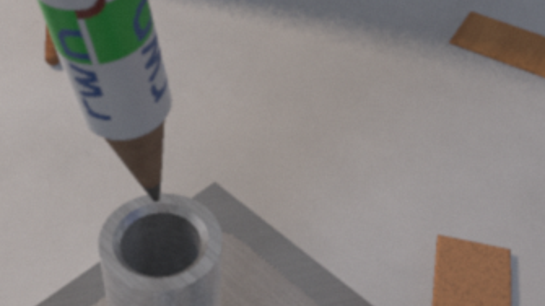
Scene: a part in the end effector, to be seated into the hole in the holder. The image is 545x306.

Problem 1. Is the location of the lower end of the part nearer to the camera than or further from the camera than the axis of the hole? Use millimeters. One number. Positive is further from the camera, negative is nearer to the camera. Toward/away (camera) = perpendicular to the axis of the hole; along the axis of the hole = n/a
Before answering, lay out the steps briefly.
Lower end at x=156, y=198, hole at x=160, y=239
Gap along the axis ≈ 11.6 mm
Pushed straight in, it lands at x=159, y=242
Its miss has a component of 2.8 px nearer to the camera
Scale that way ≈ 4.48 px/mm
Offset = 2.8 / 4.48 = 0.6 mm
=> -0.6
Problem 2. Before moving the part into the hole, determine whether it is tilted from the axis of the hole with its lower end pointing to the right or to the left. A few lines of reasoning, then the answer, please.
Lower end at x=156, y=198
30 mm back along its center line: x=115, y=66
If it were straight, that would be at x=146, y=53
The difference has a component of 31.8 px to the left
At about 7.5 px/mm, that's 31.8 / 7.5 = 4.2 mm
Its tail end leans asin(4.2 / 30) = 8° that way, so its lower end points to the right
=> Right
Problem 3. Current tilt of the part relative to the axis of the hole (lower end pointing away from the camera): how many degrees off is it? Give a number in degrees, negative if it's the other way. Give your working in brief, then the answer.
Lower end at x=156, y=198
30 mm back along its center line: x=115, y=66
If it were straight, that would be at x=146, y=53
The difference has a component of 9.7 px nearer to the camera
At about 4.64 px/mm, that's 9.7 / 4.64 = 2.1 mm
Its tail end leans asin(2.1 / 30) = 4° that way, so its lower end points further from the camera
=> +4
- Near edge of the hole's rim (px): x=162, y=272
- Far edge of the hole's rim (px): x=158, y=208
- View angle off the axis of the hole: 38 degrees
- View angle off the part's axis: 38 degrees
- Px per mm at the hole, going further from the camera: 4.5
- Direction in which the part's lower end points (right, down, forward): [0.10, 0.62, 0.78]
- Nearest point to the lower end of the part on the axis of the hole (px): x=157, y=196
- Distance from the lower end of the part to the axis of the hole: 0.7 mm
